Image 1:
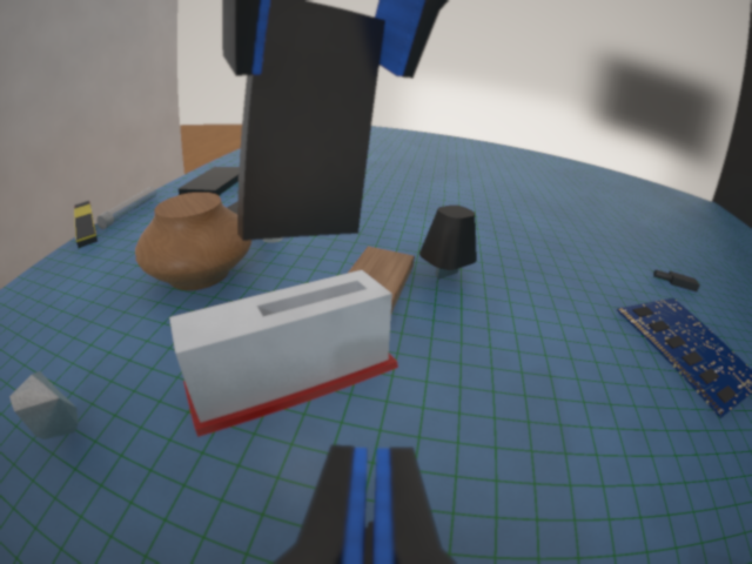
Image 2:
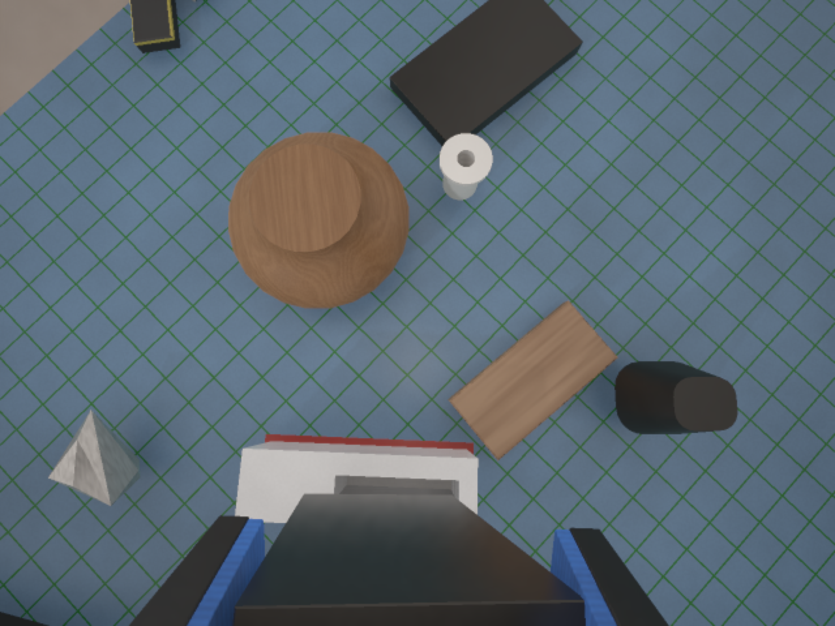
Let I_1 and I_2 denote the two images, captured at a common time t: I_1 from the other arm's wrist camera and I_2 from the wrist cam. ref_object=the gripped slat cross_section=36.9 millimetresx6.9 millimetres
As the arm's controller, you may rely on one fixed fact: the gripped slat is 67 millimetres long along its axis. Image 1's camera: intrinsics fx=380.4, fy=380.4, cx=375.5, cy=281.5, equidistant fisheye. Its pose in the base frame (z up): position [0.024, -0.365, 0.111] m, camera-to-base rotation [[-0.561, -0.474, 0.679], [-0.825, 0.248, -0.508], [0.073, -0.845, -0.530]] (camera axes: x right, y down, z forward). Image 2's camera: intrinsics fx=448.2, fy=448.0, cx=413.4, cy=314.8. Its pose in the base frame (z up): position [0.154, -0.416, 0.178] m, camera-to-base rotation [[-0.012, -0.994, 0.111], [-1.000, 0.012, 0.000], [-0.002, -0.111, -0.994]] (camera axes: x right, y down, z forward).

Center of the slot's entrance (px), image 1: x=313, y=297
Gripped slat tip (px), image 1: x=299, y=233
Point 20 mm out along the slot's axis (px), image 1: x=310, y=240
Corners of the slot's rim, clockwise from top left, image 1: x=256, y=305, x=357, y=280, x=367, y=288, x=262, y=316
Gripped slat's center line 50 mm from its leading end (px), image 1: x=316, y=64
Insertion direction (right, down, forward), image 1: [-0.03, 0.88, 0.47]
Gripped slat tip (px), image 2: x=379, y=509
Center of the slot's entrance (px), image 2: x=396, y=490
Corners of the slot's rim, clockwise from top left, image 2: x=335, y=475, x=459, y=480, x=458, y=506, x=333, y=500
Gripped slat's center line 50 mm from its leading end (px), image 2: x=400, y=580
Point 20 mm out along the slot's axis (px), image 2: x=393, y=504
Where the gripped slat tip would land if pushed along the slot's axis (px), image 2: x=384, y=491
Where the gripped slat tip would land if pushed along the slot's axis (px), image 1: x=304, y=300
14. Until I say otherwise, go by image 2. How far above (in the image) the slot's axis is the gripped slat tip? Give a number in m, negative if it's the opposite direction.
-0.0003
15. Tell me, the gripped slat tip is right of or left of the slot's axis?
Left
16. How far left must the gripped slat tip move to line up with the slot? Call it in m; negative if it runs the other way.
-0.0035
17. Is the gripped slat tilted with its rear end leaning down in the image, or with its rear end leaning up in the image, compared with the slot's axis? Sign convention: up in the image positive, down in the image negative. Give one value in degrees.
1.2
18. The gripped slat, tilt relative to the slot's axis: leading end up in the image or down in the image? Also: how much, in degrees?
Down, 1.2°
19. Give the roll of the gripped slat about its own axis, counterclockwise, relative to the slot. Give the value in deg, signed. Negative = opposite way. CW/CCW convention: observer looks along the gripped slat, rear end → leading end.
0.4
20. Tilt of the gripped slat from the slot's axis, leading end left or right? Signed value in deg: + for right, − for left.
-7.6
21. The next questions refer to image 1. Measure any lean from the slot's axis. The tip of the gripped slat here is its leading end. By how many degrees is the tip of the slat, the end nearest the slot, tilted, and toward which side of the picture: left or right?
6.5° to the left
